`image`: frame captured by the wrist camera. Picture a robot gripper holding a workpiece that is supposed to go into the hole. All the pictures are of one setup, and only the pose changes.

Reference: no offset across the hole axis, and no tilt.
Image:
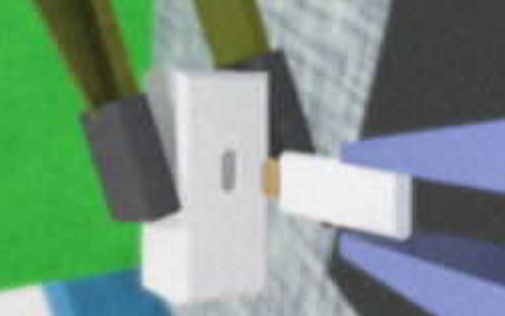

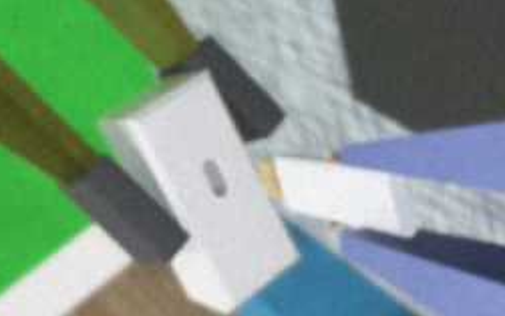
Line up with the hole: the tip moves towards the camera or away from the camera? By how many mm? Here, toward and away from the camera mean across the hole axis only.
Towards, 1.1 mm
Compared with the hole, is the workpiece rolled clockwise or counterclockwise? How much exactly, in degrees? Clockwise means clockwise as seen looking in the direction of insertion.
Clockwise, 10 degrees
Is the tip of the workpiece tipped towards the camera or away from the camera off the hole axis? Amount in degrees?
Towards, 1 degree
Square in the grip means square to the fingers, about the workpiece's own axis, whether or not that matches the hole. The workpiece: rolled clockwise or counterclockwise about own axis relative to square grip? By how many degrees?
Counterclockwise, 19 degrees
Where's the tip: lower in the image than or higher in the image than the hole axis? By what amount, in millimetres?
Higher, 1.0 mm
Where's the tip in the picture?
(267,177)

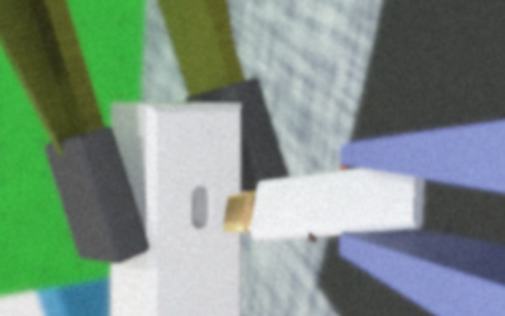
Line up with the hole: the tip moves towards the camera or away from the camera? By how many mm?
Away, 1.3 mm
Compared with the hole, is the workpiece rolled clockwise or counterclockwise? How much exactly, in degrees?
Clockwise, 28 degrees
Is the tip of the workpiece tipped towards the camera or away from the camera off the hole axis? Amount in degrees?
Towards, 18 degrees
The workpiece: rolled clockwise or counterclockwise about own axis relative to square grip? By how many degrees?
Clockwise, 30 degrees
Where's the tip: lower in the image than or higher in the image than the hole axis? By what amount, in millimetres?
Higher, 0.3 mm
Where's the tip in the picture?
(229,213)

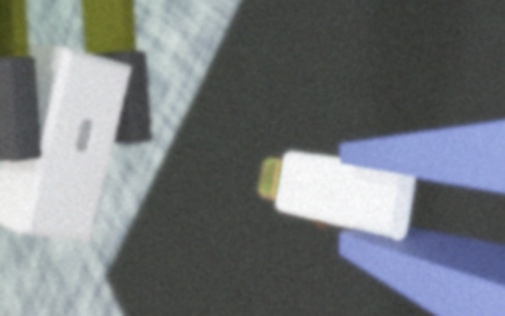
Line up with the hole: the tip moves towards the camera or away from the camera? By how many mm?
Away, 1.3 mm
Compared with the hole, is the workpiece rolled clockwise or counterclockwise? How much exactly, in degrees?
Counterclockwise, 1 degree
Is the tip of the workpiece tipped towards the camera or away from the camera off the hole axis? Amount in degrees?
Away, 14 degrees
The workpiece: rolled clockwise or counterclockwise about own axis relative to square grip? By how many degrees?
Clockwise, 12 degrees
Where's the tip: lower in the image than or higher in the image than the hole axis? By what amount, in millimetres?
Higher, 1.7 mm
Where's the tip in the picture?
(267,177)

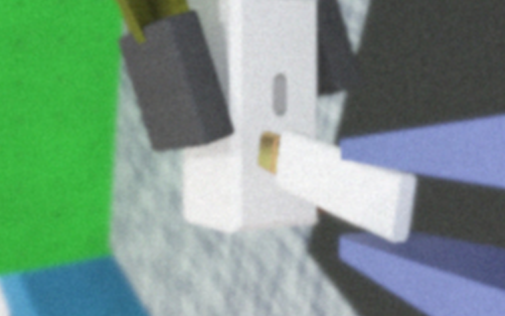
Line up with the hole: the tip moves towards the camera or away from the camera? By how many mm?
Away, 5.4 mm
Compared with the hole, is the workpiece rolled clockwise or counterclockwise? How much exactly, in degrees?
Clockwise, 1 degree
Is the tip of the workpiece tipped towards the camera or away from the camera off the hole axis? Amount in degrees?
Away, 1 degree
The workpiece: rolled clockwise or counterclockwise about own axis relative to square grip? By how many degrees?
Clockwise, 1 degree
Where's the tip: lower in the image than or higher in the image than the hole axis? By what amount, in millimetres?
Lower, 9.3 mm
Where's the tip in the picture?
(264,149)

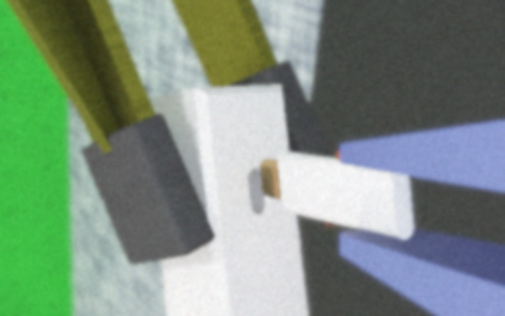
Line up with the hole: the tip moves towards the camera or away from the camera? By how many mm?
Towards, 1.4 mm
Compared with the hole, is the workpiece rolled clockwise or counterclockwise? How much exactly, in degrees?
Counterclockwise, 4 degrees
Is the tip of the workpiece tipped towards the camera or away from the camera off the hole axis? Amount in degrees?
Away, 7 degrees
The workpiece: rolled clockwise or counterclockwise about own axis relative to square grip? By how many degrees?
Counterclockwise, 7 degrees
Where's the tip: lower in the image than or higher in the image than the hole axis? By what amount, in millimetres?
Higher, 2.2 mm
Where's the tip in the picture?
(267,177)

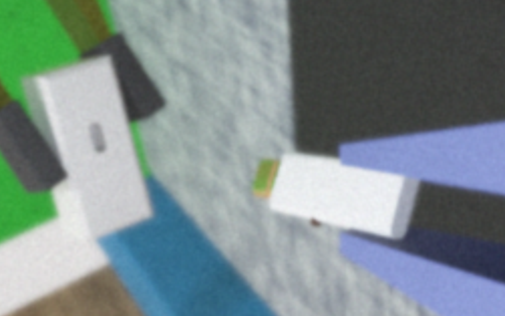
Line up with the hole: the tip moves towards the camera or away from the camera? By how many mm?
Towards, 3.6 mm
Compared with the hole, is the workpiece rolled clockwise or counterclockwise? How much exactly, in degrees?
Clockwise, 37 degrees
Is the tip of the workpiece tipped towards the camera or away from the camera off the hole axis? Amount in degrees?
Towards, 3 degrees
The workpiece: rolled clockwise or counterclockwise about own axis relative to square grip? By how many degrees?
Clockwise, 20 degrees
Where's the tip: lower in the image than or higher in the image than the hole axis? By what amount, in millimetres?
Lower, 2.1 mm
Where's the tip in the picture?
(261,176)

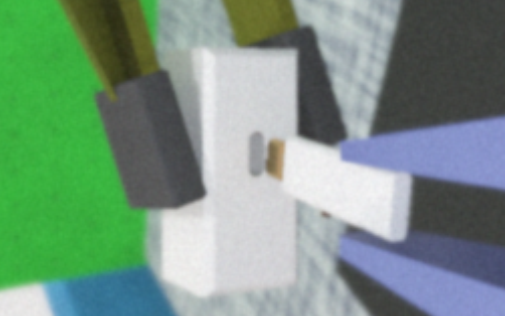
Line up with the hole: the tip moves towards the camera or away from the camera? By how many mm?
Towards, 1.7 mm
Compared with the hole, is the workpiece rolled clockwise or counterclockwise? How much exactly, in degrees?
0 degrees
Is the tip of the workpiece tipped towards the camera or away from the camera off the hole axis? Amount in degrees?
Away, 1 degree
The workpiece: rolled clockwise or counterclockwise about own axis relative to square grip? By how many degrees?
0 degrees
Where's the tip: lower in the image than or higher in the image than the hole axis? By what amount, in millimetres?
Lower, 0.1 mm
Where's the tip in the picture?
(272,156)
